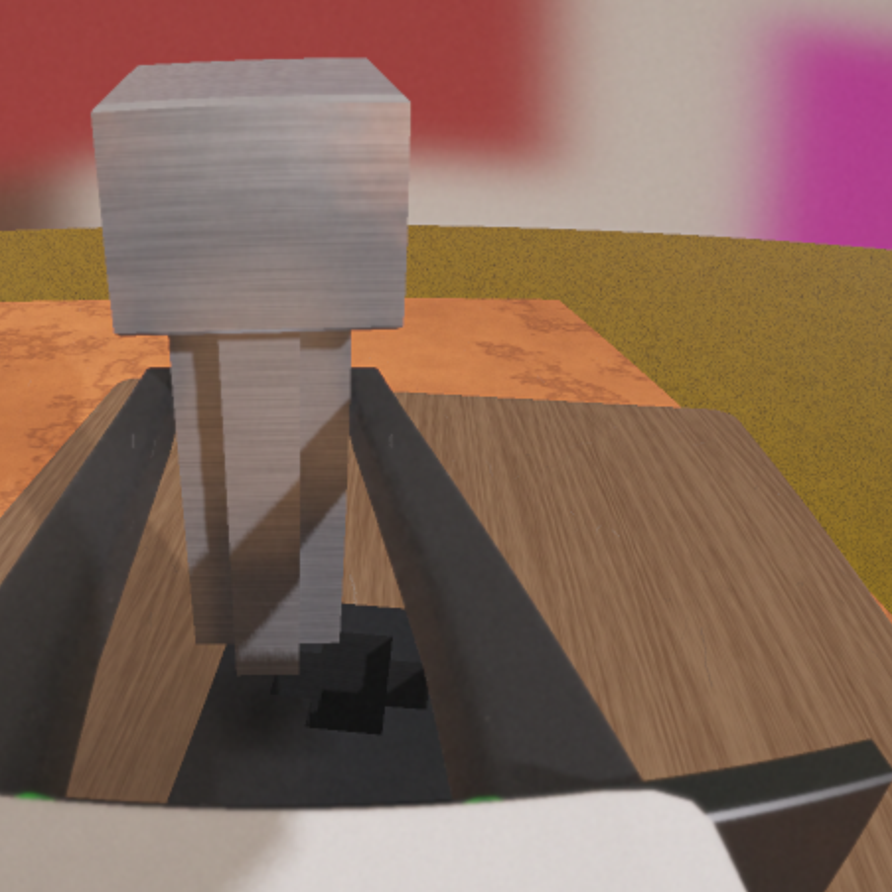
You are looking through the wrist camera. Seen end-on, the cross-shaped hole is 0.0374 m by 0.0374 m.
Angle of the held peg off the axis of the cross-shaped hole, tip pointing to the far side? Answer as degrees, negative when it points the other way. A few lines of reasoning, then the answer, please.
Tip at (267, 623)
50 mm back along its center line: (263, 450)
If it were straight, that would be at (268, 435)
The difference has a component of 13.3 px to the near side
At about 2.02 px/mm, that's 13.3 / 2.02 = 6.6 mm
Its tail end leans asin(6.6 / 50) = 8° that way, so its tip points to the far side
Answer: 8
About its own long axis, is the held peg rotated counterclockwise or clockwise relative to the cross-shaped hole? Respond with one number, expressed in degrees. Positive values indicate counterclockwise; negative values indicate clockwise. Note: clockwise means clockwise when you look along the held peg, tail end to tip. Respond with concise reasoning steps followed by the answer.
Across its tip, its midline runs from (197, 624) to (337, 622)
Matched to the cross-shaped hole, that would run from (199, 615) to (337, 631)
So it's rolled about 11° counterclockwise
Answer: 11
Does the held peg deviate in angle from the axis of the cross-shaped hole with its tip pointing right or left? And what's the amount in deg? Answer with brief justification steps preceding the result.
Tip at (267, 623)
50 mm back along its center line: (263, 450)
If it were straight, that would be at (268, 435)
The difference has a component of 3.2 px left
At about 4.73 px/mm, that's 3.2 / 4.73 = 0.7 mm
Its tail end leans asin(0.7 / 50) = 1° that way, so its tip points right
Answer: Right, 1°
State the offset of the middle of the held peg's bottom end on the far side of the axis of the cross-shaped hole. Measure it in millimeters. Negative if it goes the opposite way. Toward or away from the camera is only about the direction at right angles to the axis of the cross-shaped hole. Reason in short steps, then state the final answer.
Tip at (267, 623), cross-shaped hole at (351, 679)
Gap along the axis ≈ 11.8 mm
Pushed straight in, it lands at (267, 661)
Its miss has a component of 15.1 px to the far side
Scale that way ≈ 2.58 px/mm
Offset = 15.1 / 2.58 = 5.9 mm
Answer: 5.9
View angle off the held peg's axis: 45°
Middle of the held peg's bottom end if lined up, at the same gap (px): (355, 641)
